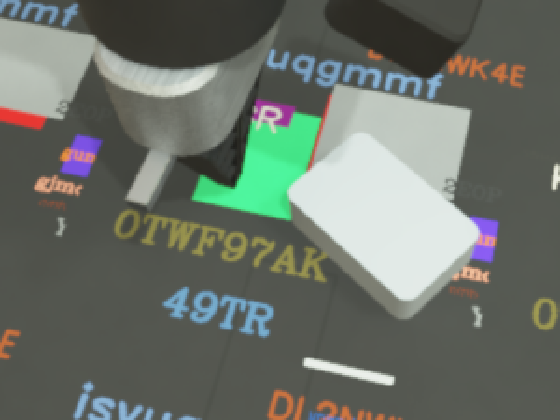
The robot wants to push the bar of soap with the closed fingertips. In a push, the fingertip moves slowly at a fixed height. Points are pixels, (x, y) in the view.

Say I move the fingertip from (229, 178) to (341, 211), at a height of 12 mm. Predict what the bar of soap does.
It slides along with almost no turn.
